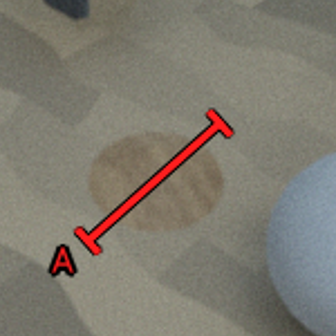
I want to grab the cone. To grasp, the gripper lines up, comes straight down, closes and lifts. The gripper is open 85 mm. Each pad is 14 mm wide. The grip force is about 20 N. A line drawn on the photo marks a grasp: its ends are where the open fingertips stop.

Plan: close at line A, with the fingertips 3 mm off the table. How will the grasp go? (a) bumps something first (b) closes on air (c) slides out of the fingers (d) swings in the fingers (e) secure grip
c
